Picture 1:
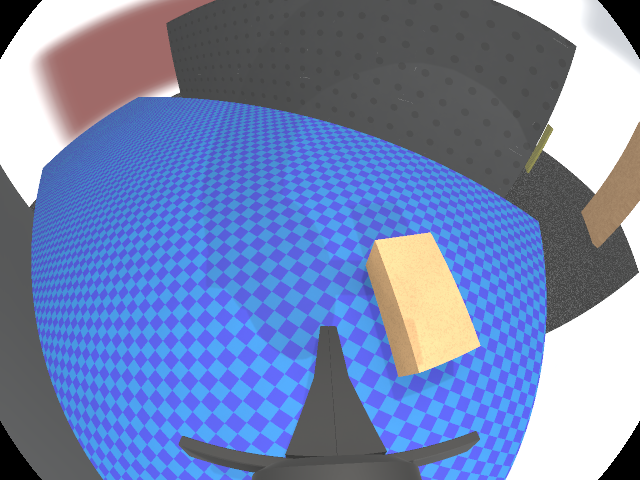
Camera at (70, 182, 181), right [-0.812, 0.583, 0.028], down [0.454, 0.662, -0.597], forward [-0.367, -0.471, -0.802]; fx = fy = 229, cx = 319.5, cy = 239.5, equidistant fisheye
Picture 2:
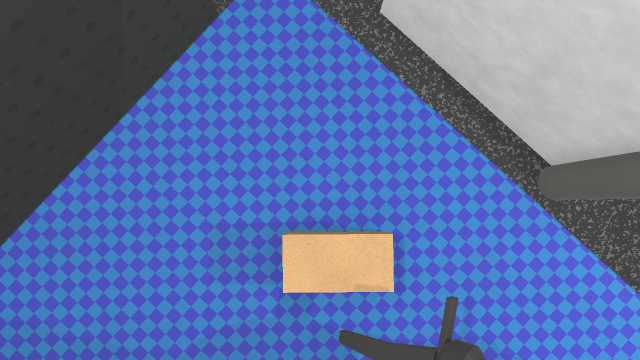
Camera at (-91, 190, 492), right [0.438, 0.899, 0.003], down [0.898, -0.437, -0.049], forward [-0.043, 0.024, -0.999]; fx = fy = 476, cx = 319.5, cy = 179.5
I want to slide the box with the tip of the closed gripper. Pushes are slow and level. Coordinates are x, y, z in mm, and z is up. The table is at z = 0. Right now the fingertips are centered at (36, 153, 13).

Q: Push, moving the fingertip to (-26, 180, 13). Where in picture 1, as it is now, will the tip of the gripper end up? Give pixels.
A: (408, 307)

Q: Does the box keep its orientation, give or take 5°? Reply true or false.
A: true
